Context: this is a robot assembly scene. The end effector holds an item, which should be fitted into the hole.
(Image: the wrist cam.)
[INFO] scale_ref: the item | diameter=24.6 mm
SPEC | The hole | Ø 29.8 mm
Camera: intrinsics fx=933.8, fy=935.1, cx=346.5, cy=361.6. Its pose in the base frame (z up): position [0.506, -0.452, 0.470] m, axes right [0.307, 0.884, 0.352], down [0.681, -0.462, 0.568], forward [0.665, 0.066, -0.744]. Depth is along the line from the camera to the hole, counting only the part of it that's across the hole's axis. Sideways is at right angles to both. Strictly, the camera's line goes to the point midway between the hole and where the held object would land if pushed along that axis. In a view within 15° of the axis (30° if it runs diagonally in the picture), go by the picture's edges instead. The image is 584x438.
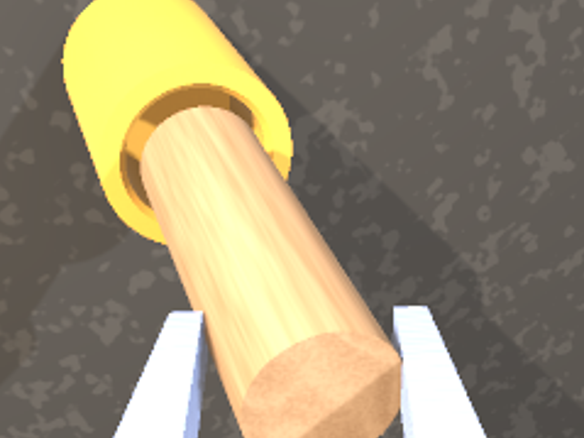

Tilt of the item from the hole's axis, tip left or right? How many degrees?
Right, 1°
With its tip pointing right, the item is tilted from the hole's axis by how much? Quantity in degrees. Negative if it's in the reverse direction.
+1
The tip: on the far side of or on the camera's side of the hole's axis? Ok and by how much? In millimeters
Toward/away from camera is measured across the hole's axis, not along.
Camera's side, 3 mm
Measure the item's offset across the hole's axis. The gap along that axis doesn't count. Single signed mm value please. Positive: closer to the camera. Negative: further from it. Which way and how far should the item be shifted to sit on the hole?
-3
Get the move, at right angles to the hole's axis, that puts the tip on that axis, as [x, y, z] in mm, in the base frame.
[2.6, 0.0, 0.0]
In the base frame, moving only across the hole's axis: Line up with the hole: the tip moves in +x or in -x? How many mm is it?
+x, 3 mm
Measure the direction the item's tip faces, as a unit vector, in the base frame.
[-0.02, 0.02, -1.00]
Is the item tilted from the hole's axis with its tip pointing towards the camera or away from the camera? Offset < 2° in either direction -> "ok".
ok
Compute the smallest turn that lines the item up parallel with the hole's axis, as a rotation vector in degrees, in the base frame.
[-1, -1, 0]
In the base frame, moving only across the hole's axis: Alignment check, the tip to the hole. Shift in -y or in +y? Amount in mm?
0 mm
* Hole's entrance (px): [198, 160]
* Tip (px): [202, 165]
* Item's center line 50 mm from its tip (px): [272, 302]
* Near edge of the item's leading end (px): [173, 115]
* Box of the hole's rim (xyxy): [126, 90, 266, 224]
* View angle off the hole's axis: 27°
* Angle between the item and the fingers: 18°
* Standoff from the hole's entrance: 8 mm
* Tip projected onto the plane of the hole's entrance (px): [193, 149]
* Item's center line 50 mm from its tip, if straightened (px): [276, 294]
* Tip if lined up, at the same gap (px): [207, 176]
